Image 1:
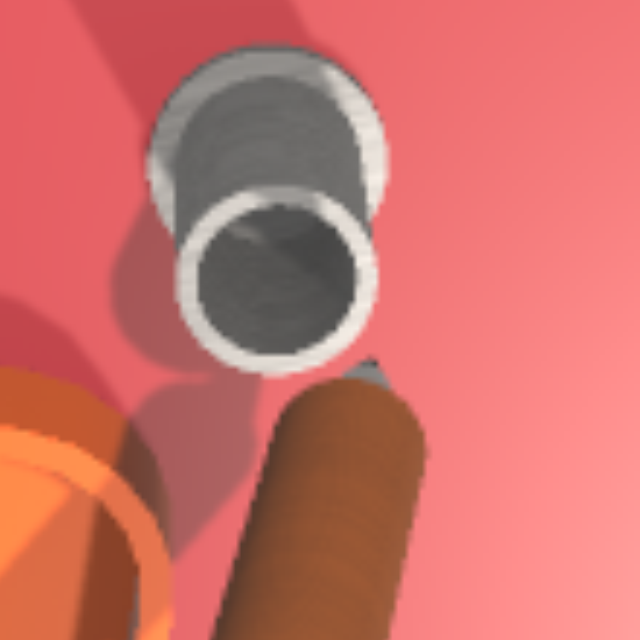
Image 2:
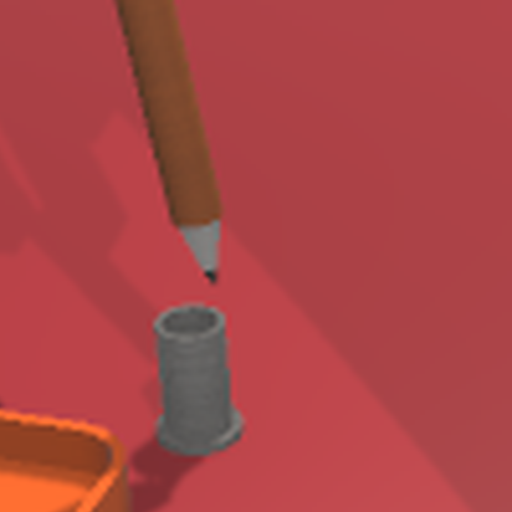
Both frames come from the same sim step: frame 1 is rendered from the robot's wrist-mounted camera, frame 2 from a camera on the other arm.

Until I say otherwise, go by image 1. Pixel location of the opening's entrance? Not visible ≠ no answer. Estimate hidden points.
(276, 281)
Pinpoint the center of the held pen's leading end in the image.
(370, 364)
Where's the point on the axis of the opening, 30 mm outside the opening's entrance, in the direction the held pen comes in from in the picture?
(289, 449)
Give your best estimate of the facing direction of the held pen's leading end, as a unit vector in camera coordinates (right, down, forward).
[0.18, -0.48, 0.86]
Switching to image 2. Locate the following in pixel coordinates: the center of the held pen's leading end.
(214, 284)
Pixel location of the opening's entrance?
(189, 322)
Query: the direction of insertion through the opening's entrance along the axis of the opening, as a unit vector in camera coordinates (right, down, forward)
[0.04, 0.84, 0.53]
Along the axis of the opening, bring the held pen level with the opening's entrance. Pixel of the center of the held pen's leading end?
(217, 328)
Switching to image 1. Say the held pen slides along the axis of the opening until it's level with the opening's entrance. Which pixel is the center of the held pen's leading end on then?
(363, 310)
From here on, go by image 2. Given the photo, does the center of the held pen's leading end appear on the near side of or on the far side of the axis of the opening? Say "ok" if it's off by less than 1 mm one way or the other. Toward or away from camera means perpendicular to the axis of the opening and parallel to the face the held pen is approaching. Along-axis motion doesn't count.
near side
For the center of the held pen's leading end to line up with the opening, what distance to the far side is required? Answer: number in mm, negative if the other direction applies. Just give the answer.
3.7
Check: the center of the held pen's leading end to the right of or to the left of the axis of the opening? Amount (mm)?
right, 5.5 mm
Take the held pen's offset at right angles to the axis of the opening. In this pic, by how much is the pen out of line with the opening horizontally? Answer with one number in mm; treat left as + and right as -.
-5.5 mm
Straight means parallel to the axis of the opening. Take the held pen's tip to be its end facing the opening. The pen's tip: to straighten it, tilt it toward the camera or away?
Away, by 2°.
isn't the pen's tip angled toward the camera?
yes
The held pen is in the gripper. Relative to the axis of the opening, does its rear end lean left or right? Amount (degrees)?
left, 8°
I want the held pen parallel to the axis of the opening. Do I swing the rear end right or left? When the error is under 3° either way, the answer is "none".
right
